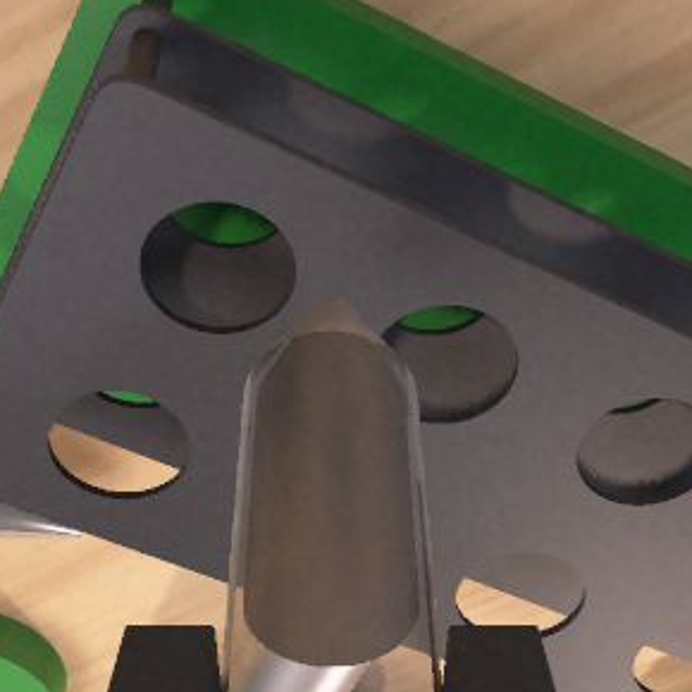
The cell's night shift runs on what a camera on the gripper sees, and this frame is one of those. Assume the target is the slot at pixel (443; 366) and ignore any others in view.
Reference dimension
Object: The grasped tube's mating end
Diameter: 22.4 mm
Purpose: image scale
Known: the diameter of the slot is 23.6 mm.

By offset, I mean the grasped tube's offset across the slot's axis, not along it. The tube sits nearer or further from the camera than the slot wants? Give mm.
Nearer, 22.3 mm.

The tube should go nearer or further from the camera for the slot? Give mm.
Further, 22.3 mm.

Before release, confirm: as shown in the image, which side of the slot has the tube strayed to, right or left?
Left

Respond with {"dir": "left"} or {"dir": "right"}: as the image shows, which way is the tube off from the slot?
{"dir": "left"}

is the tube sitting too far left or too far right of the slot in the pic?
too far left
